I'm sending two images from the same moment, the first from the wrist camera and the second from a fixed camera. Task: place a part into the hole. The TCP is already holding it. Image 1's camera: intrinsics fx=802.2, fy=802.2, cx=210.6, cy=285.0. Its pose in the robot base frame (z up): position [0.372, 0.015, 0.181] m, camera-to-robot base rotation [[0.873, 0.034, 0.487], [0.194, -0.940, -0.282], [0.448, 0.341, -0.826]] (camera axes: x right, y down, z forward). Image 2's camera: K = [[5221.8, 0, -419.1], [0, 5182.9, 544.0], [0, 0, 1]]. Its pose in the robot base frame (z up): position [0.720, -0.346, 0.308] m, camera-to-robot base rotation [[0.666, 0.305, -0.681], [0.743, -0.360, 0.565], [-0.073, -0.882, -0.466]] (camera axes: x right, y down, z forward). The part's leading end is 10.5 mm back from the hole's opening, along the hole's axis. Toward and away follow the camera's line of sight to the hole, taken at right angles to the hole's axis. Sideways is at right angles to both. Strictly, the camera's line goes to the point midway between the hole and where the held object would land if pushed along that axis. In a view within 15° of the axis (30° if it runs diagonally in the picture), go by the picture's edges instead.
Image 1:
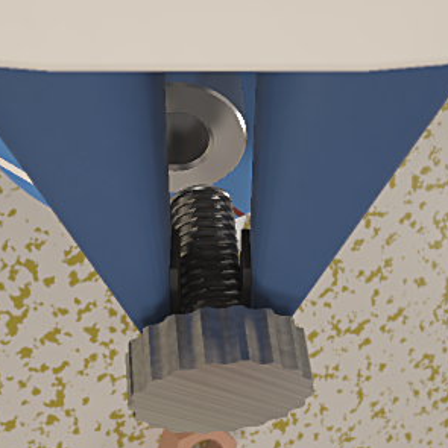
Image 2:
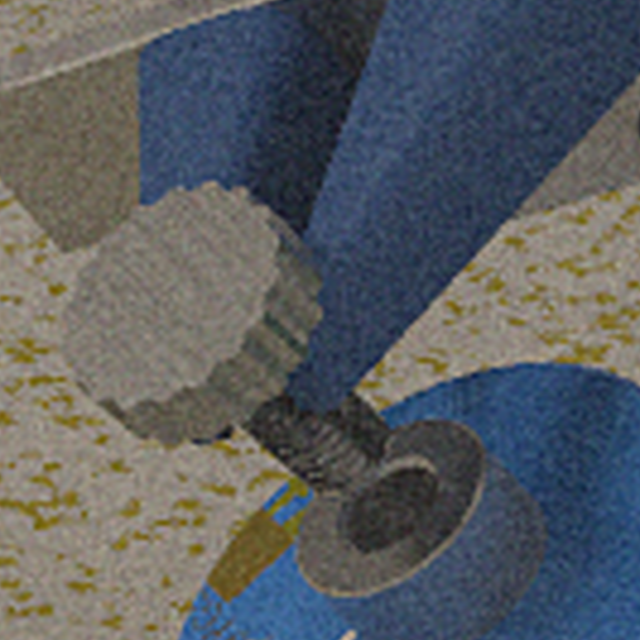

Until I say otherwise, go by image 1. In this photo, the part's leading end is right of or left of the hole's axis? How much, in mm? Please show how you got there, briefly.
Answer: Tip at [199, 203], hole at [175, 142]
Gap along the axis ≈ 10.5 mm
Pushed straight in, it lands at [196, 155]
Its miss has a component of 20.7 px right
Scale that way ≈ 6.48 px/mm
Offset = 20.7 / 6.48 = 3.2 mm
Final answer: Right, 3.2 mm

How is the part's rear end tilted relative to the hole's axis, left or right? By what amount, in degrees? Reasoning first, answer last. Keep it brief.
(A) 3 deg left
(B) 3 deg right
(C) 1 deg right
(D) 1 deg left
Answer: Tip at [199, 203]
30 mm back along its center line: [220, 392]
If it were straight, that would be at [207, 375]
The difference has a component of 13.7 px right
At about 7.91 px/mm, that's 13.7 / 7.91 = 1.7 mm
Its rear end leans asin(1.7 / 30) = 3° that way, so its tip points left
Final answer: B

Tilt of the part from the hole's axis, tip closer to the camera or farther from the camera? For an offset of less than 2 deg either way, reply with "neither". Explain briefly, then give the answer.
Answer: If it were straight, the part would be seen about 45° from end-on
It's seen about 54° from end-on
Its rear end leans 54 - 45 = 9° farther from the camera, so its tip points closer to the camera
Final answer: Closer

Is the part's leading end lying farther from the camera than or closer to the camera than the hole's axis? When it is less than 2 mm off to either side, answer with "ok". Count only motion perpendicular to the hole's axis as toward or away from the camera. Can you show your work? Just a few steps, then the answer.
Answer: Image 1: tip at [199, 203], hole at [175, 142]
Image 2: tip at [349, 455], hole at [388, 504]
Let g be the gap along the axis, d the offset away from image 1's camera, and s the offset to the right in image 1
s ≈ 3.2 mm
In image 1 it looks 8.9 mm out along the axis: 0.65 g + 0.76 d - 0.01 s = 8.9
In image 2 it looks 6.0 mm out along the axis: 0.8 g - 0.43 d - 0.41 s = 6.0
Solving: g = 10.6 mm, d = 2.7 mm
Final answer: Farther
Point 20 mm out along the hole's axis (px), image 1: [178, 238]
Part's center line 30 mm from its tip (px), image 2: [176, 300]
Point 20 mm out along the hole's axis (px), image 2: [273, 380]
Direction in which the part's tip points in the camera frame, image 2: [0.62, 0.47, 0.63]
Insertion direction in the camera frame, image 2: [0.62, 0.59, 0.51]
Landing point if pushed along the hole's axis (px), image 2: [409, 520]
